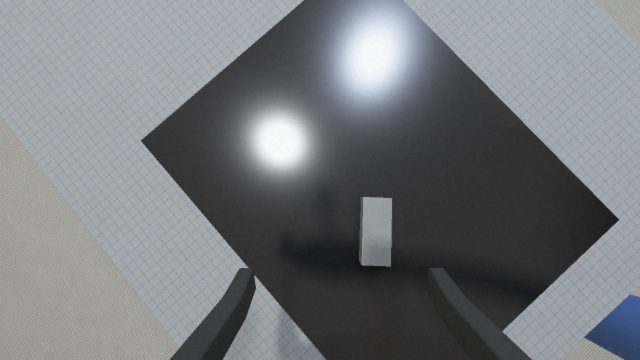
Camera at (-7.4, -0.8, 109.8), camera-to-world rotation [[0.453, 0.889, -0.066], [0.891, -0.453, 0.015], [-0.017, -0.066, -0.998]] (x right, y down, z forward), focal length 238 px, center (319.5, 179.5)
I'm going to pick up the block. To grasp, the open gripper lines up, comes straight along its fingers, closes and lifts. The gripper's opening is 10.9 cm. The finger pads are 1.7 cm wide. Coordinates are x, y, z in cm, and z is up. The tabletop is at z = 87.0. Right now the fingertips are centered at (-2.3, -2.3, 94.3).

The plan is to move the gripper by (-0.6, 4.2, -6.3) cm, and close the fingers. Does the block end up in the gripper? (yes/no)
yes

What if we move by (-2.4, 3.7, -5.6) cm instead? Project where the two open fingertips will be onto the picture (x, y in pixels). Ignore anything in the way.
(298, 212) and (423, 212)

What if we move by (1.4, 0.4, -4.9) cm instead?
(282, 272) and (413, 272)

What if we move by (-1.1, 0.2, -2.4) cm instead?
(260, 253) and (407, 252)

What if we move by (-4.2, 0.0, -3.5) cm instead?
(244, 215) and (382, 214)

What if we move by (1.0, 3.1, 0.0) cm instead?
(305, 271) and (478, 271)

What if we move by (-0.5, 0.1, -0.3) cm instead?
(254, 269) and (421, 269)

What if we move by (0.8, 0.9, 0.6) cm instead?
(270, 288) and (451, 288)
